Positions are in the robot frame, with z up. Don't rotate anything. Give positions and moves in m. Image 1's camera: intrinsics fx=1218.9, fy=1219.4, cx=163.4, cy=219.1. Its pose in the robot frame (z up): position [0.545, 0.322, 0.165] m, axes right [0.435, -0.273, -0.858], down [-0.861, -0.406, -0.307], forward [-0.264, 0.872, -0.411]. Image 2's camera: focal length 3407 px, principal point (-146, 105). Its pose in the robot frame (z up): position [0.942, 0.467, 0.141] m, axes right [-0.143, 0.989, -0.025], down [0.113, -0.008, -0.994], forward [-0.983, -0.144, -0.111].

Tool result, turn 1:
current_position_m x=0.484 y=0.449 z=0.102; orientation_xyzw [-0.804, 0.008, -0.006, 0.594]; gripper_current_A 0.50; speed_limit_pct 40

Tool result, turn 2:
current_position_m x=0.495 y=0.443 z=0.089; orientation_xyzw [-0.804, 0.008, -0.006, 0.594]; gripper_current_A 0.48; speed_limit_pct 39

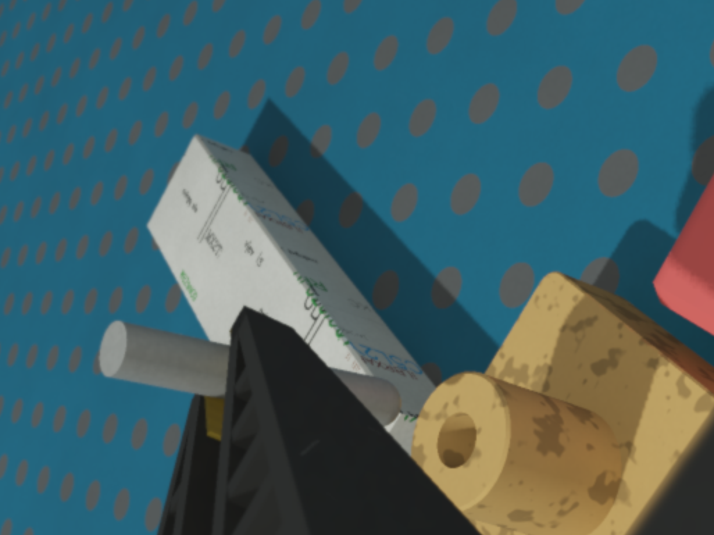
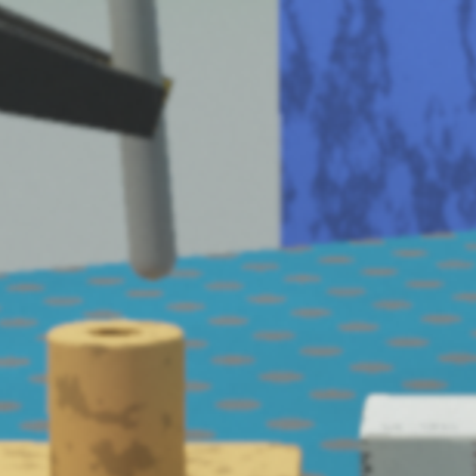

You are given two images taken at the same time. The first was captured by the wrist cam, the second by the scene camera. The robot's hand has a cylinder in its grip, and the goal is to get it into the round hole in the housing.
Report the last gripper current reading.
0.48 A
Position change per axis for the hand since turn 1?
x=0.011 y=-0.006 z=-0.013
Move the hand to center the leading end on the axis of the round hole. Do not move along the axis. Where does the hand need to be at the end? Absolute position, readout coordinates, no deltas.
x=0.495 y=0.438 z=0.089
